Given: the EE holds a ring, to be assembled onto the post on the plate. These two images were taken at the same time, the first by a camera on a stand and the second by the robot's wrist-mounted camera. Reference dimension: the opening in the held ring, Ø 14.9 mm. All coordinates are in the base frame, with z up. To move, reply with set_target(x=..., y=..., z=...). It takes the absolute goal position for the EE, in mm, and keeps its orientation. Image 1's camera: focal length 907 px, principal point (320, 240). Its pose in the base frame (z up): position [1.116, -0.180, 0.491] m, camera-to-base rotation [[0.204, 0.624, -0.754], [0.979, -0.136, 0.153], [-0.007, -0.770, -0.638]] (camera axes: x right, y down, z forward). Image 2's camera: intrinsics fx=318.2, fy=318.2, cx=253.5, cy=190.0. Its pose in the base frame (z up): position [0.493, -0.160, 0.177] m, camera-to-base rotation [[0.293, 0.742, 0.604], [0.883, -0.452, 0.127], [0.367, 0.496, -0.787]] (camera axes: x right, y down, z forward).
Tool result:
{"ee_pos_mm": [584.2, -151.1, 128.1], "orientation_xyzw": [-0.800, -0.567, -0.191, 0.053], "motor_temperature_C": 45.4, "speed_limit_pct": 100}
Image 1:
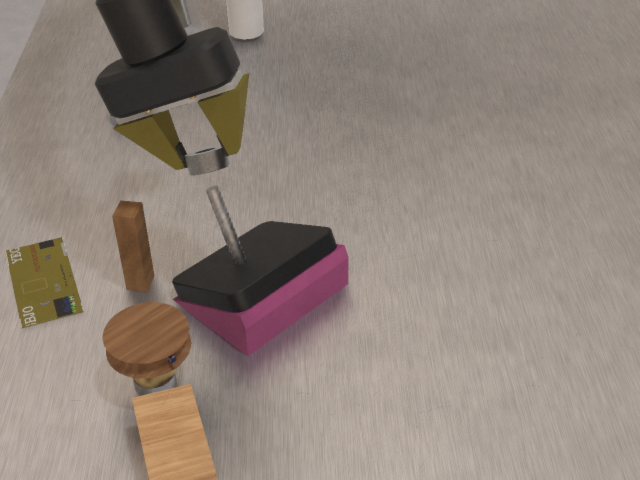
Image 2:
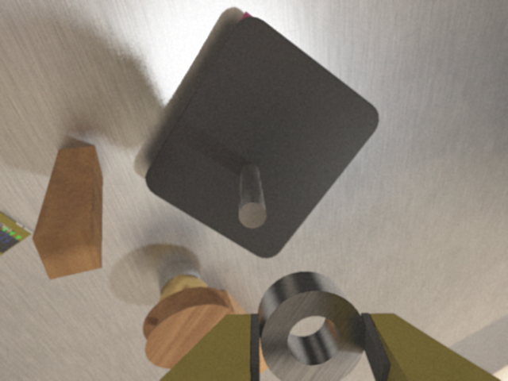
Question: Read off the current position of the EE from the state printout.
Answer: [584.2, -151.1, 128.1]
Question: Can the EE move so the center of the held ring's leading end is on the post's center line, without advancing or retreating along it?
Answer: set_target(x=556.6, y=-155.0, z=116.7)
